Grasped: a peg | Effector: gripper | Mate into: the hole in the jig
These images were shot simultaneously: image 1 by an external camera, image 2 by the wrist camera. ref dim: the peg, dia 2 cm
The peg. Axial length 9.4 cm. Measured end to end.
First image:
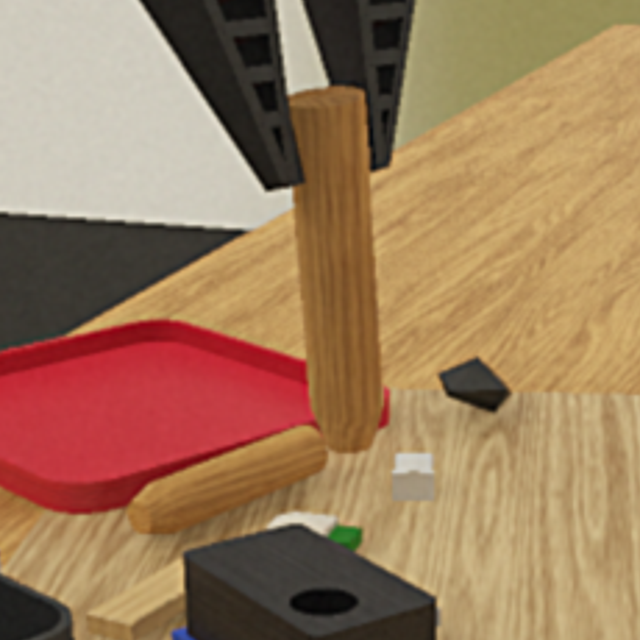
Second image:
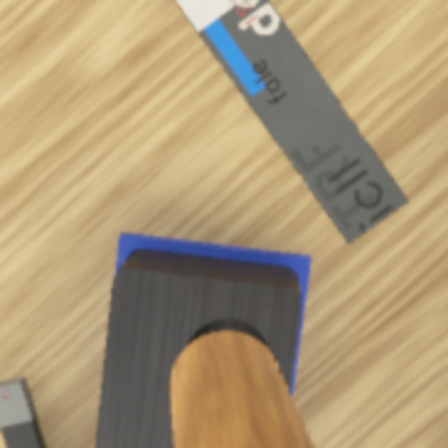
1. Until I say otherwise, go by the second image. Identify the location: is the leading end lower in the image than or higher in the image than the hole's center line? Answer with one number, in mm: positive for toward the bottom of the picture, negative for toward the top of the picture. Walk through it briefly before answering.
Leading end at x=221, y=368, hole at x=227, y=360
Gap along the axis ≈ 51.7 mm
Pushed straight in, it lands at x=229, y=306
Its miss has a component of 53.6 px toward the top of the picture
Scale that way ≈ 4.11 px/mm
Offset = 53.6 / 4.11 = 13.0 mm
Answer: -13.0
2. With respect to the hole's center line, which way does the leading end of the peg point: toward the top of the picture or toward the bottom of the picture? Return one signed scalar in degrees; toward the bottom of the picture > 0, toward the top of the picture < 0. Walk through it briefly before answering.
Leading end at x=221, y=368
30 mm back along its center line: x=233, y=414
If it were straight, that would be at x=214, y=419
The difference has a component of 4.4 px toward the top of the picture
At about 5.83 px/mm, that's 4.4 / 5.83 = 0.8 mm
Its tail end leans asin(0.8 / 30) = 2° that way, so its leading end points toward the bottom of the picture
Answer: 2
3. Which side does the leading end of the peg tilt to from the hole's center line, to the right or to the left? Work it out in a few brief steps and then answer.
Leading end at x=221, y=368
30 mm back along its center line: x=233, y=414
If it were straight, that would be at x=214, y=419
The difference has a component of 19.1 px to the right
At about 6.1 px/mm, that's 19.1 / 6.1 = 3.1 mm
Its tail end leans asin(3.1 / 30) = 6° that way, so its leading end points to the left
Answer: Left
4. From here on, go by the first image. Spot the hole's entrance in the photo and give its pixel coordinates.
x=323, y=601
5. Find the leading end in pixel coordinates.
x=350, y=444
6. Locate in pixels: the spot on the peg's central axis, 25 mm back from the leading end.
x=343, y=358
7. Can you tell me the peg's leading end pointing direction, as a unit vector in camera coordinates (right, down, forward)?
[0.07, 0.85, 0.52]
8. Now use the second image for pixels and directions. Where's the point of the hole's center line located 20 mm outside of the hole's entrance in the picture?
x=224, y=385
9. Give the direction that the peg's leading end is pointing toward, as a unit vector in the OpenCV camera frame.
[-0.13, -0.16, 0.98]
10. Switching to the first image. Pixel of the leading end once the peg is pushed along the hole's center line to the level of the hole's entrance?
x=351, y=616
